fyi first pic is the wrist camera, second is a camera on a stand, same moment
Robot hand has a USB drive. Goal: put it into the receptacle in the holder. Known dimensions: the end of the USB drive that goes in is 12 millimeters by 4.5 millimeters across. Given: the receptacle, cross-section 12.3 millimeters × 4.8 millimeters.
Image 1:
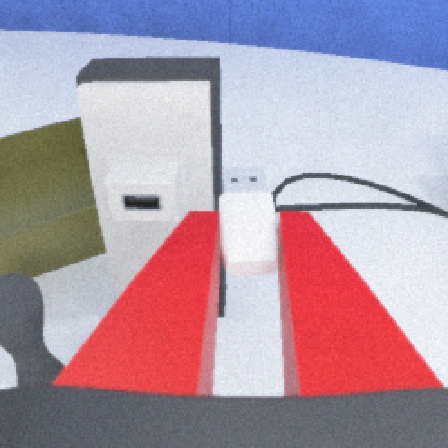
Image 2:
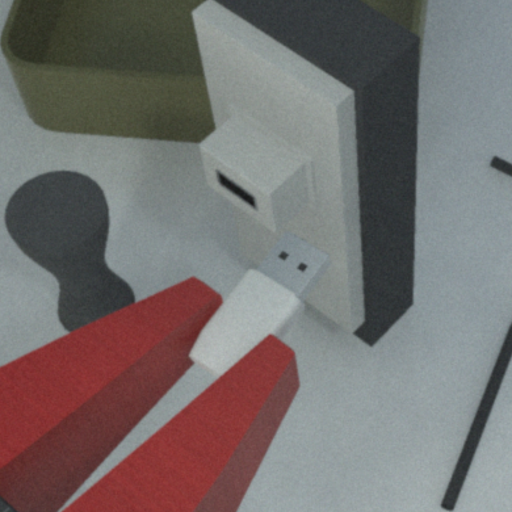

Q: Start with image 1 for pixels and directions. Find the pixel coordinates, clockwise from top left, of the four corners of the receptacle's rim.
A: (123, 196), (158, 197), (159, 208), (125, 207)
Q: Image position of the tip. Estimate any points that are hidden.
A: (242, 172)
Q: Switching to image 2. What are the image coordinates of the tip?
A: (309, 246)
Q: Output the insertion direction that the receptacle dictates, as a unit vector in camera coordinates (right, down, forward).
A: [0.64, -0.66, 0.40]
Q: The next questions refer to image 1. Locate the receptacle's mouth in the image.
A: (141, 202)
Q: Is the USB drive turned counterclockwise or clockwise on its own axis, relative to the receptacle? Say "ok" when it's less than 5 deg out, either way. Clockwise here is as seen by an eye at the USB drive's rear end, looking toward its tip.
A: ok
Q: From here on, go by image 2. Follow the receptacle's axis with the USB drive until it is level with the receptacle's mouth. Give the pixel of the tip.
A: (337, 220)
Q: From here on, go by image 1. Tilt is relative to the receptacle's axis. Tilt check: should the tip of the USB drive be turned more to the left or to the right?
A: right
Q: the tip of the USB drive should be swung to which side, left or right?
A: right
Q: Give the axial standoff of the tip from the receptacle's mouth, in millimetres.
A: 9 mm
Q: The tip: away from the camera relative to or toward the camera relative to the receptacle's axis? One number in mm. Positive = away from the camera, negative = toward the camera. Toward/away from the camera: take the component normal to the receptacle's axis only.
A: -26
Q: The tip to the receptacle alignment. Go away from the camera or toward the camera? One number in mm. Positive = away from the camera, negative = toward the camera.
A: 26
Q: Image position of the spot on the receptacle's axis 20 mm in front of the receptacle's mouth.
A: (129, 239)
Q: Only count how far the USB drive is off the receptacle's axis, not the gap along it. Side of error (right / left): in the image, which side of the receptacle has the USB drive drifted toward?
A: Right
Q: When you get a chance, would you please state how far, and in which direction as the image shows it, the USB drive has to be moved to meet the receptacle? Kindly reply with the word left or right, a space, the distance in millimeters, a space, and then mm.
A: left 29 mm
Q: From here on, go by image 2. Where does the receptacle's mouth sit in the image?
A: (236, 190)
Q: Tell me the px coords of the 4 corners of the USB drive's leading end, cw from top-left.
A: (286, 229), (329, 254), (332, 263), (290, 238)
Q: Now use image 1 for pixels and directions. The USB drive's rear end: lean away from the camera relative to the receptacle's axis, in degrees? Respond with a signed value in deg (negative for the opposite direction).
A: 9
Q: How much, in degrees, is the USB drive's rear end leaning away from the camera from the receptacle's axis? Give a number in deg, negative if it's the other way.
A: 9
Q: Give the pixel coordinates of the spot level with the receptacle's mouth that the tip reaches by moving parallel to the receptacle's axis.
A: (243, 157)
